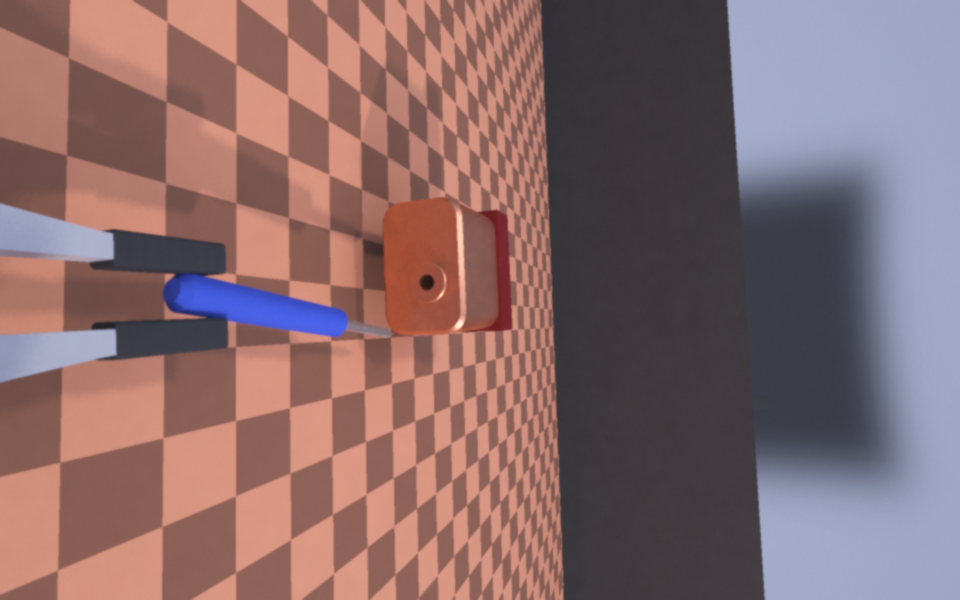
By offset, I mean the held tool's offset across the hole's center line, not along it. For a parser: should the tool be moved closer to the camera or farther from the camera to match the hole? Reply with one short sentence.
It should be moved closer to the camera.
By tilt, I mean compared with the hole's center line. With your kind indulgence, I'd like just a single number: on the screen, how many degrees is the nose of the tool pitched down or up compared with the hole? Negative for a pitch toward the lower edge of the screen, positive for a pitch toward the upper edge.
-10°
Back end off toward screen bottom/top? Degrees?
Toward screen top, 10°
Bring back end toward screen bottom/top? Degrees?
Toward screen bottom, 10°
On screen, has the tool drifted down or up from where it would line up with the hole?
Down
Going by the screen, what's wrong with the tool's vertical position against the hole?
It's low
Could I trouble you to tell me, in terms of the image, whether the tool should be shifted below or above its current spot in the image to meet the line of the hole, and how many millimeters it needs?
Above, 20.7 mm
